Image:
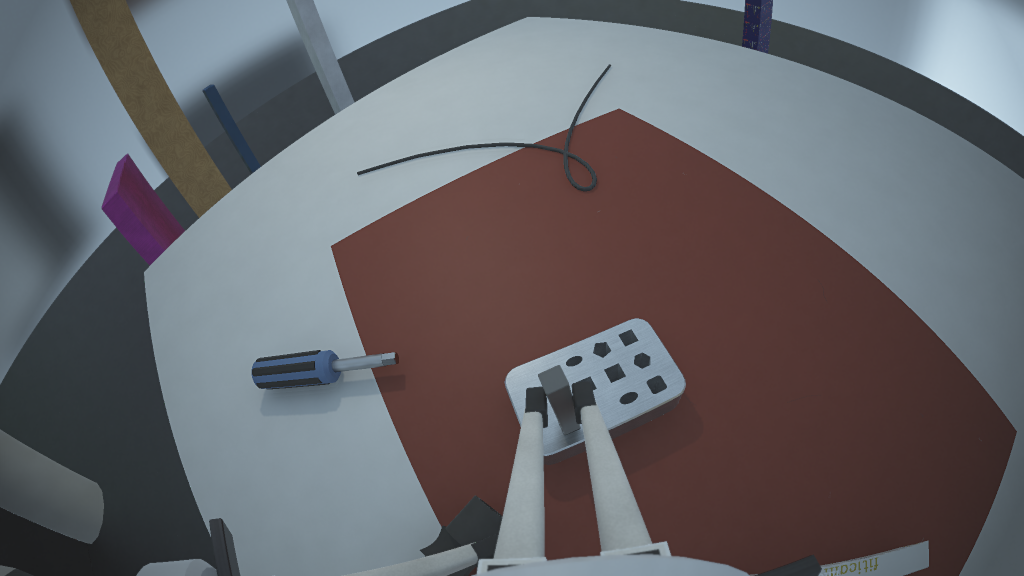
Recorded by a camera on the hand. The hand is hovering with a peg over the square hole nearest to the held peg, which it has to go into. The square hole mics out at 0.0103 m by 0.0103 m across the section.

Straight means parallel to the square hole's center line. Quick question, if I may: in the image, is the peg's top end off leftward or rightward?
It is off 3° leftward.
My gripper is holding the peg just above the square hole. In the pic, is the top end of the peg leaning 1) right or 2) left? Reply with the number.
2
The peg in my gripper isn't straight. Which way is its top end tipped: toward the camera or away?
Toward the camera.
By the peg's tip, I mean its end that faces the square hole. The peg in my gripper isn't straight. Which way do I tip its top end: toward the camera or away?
Away from the camera.
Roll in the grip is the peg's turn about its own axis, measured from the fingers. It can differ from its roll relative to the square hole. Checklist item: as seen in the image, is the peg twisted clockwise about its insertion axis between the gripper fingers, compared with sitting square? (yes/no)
No
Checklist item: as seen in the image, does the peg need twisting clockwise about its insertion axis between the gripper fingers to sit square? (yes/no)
Yes
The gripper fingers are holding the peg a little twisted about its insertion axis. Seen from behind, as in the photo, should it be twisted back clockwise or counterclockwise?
Clockwise
